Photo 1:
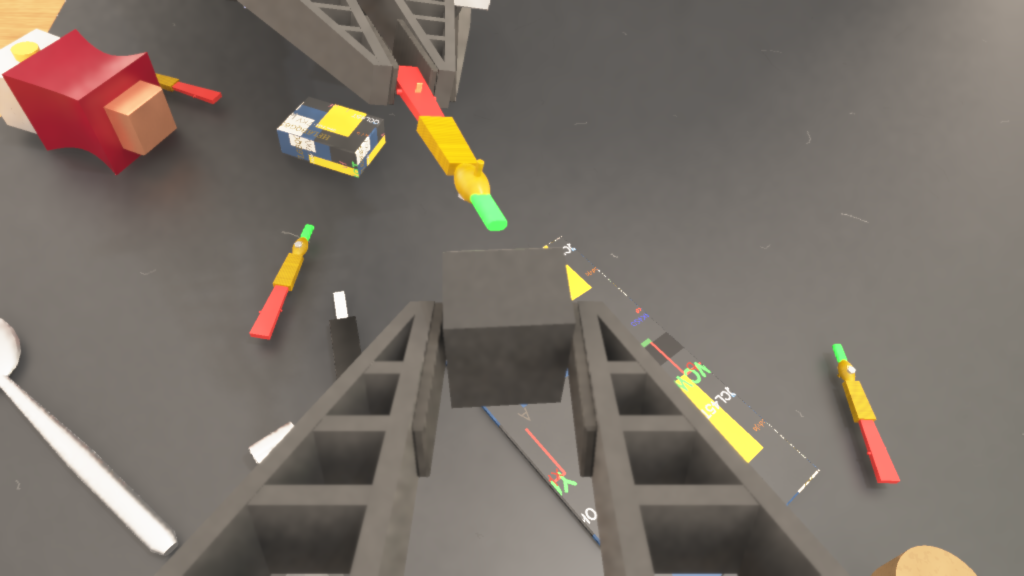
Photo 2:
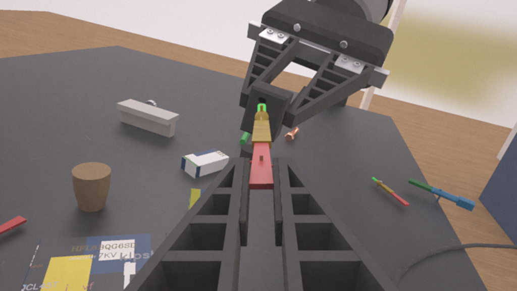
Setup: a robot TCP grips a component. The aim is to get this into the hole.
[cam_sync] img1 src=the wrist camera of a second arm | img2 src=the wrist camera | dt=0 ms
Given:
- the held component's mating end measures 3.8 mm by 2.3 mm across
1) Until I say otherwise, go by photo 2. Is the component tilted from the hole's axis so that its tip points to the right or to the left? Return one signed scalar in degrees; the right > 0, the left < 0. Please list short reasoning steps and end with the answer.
Tip at (261, 105)
50 mm back along its center line: (261, 166)
If it were straight, that would be at (219, 138)
The difference has a component of 39.1 px to the right
At about 2.83 px/mm, that's 39.1 / 2.83 = 13.8 mm
Its back end leans asin(13.8 / 50) = 16° that way, so its tip points to the left
Answer: -16

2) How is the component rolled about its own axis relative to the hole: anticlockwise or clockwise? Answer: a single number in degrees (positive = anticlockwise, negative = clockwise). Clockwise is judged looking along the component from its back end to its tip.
16

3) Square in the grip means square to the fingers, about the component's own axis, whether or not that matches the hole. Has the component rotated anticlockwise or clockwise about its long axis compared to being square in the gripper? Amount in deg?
0°

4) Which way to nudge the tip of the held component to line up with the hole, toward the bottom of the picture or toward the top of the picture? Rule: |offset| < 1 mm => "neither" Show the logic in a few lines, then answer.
Tip at (261, 105), hole at (262, 100)
Gap along the axis ≈ 8.9 mm
Pushed straight in, it lands at (266, 102)
Its miss has a component of 1.2 px toward the bottom of the picture
Scale that way ≈ 1.98 px/mm
Offset = 1.2 / 1.98 = 0.6 mm
Answer: neither

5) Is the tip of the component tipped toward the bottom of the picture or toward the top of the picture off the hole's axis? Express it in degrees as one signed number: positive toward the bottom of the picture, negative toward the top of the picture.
-11

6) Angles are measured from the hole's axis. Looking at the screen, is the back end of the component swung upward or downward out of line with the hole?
downward

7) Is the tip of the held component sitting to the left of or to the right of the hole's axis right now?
right

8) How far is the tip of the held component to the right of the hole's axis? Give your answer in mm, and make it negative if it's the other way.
2.5
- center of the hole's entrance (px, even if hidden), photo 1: (515, 264)
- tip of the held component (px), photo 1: (497, 225)
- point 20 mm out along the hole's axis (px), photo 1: (507, 182)
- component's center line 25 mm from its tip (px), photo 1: (450, 150)
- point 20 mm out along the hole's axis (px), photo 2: (249, 109)
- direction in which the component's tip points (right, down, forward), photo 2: [0.01, -0.52, 0.86]
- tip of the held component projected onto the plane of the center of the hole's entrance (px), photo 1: (500, 264)

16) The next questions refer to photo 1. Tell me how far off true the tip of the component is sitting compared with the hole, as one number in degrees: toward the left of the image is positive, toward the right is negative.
-19°

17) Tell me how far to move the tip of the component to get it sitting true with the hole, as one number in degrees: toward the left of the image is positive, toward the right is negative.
19°
